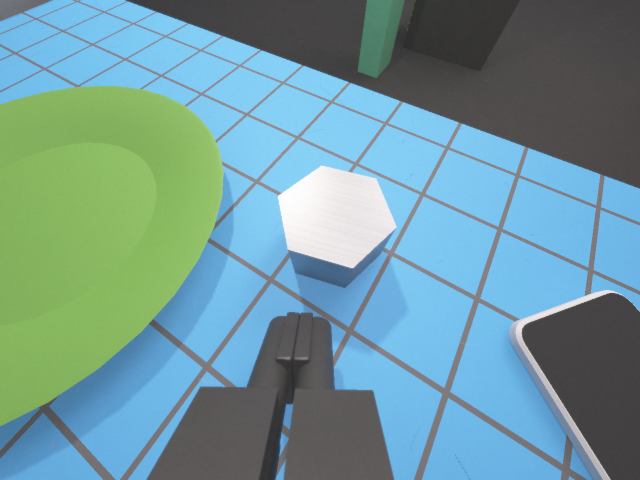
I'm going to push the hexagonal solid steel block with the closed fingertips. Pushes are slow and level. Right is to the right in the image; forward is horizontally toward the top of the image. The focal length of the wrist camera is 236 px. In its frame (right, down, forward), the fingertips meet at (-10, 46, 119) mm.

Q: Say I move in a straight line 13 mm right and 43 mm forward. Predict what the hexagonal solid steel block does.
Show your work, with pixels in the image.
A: The push goes from (300, 331) to (325, 252).
In the image, it goes mostly up.
The center of mass is at (333, 228).
The push's line passes through the center of mass.
Pushing up, through the center of mass, slides it with almost no turn.
Answer: It slides along with almost no turn.

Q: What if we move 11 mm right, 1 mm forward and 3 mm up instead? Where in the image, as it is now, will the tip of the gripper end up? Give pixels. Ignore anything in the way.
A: (323, 327)

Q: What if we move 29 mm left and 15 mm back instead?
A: (238, 365)

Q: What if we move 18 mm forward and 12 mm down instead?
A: (303, 301)

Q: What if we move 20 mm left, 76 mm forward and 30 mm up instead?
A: (263, 173)
